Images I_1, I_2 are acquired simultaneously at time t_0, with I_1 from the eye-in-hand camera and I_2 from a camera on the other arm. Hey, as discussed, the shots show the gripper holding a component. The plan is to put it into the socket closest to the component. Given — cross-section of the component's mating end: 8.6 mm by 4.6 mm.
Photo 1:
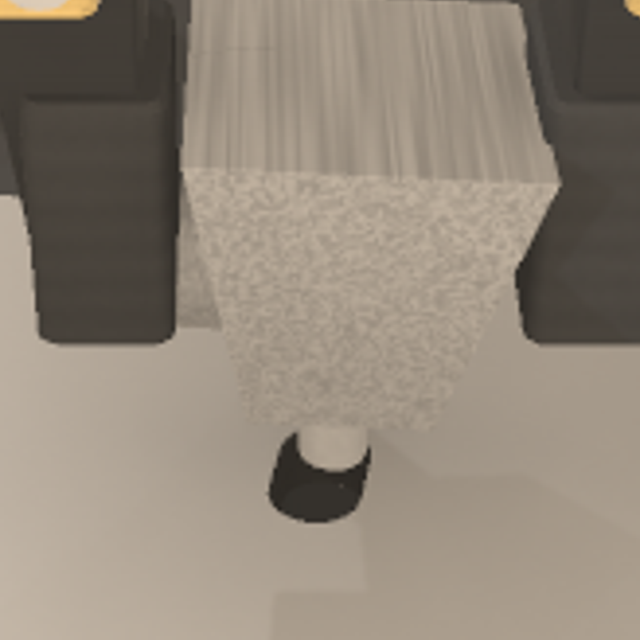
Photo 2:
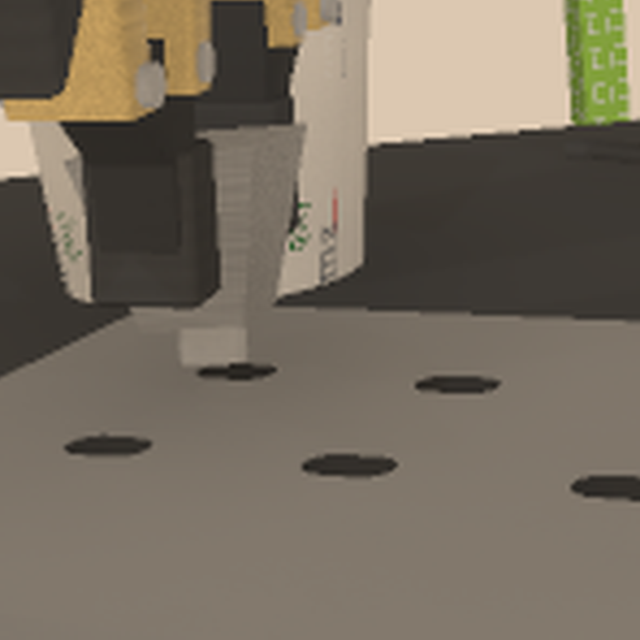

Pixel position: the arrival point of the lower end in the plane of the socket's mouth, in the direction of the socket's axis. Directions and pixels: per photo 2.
(215, 369)
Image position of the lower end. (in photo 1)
(331, 433)
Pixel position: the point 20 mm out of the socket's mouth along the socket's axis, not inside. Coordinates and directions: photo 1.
(328, 223)
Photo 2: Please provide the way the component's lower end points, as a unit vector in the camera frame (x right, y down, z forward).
[0.10, 0.99, 0.12]
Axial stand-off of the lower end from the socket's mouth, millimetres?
1.1 mm
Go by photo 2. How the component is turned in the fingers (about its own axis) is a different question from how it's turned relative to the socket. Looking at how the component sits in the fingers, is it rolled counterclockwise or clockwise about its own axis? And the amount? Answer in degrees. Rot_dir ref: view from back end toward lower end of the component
0°
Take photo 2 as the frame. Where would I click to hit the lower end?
(214, 360)
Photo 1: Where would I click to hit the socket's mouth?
(320, 473)
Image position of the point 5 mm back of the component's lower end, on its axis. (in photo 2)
(209, 320)
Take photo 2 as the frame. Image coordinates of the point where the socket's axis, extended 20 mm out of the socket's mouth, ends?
(219, 209)
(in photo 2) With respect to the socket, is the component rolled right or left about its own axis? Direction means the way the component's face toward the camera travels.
Right
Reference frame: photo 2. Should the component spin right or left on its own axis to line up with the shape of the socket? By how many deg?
Left, 11°
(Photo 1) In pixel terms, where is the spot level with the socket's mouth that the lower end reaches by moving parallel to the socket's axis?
(330, 445)
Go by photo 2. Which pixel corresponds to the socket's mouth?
(235, 371)
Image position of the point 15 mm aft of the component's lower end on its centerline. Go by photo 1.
(348, 246)
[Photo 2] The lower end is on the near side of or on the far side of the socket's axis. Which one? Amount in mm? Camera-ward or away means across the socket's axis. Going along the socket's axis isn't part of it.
Far side, 1.8 mm
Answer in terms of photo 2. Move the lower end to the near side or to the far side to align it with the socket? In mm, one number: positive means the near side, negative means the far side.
1.8
